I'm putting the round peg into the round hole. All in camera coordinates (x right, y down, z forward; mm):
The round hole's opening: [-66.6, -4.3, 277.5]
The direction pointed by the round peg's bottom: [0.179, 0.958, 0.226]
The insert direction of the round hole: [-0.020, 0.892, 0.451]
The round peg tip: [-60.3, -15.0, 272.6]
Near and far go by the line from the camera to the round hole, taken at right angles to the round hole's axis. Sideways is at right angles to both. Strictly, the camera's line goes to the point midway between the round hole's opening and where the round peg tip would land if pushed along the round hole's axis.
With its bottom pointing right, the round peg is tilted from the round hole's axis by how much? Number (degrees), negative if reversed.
+8
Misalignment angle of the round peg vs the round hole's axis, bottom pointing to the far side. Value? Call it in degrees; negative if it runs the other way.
-16
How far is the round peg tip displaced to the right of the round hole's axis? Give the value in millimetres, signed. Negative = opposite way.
+6.1
